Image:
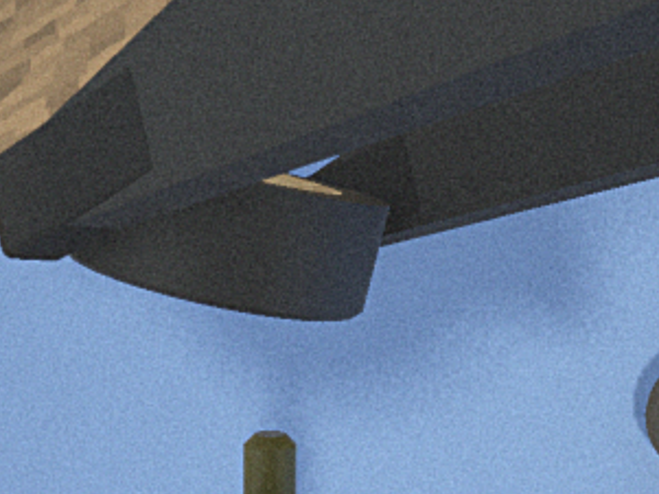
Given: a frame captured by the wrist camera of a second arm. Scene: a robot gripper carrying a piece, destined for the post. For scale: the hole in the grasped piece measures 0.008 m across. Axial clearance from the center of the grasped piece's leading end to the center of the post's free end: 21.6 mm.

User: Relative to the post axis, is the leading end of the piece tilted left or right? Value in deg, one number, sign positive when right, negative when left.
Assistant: -12
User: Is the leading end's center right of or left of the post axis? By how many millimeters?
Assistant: Left, 7.7 mm
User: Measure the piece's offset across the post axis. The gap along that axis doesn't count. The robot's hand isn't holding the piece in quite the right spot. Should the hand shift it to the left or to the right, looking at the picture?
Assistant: It should shift it to the right.
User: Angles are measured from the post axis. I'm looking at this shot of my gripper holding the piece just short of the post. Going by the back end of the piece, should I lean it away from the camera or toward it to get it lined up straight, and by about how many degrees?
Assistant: Away from the camera, 6°
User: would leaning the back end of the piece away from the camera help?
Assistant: yes
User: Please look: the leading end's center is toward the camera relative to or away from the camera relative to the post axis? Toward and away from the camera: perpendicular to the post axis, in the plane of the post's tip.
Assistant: Toward
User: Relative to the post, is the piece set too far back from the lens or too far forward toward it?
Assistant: Too far forward toward the lens, 6.3 mm.
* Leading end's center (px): (212, 279)
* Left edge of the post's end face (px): (254, 433)
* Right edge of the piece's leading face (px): (361, 312)
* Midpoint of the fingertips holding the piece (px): (169, 227)
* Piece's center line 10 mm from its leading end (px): (229, 202)
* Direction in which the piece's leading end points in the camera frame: [-0.22, 0.94, 0.27]
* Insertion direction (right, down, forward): [-0.01, 0.98, 0.18]
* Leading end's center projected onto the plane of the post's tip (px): (213, 442)
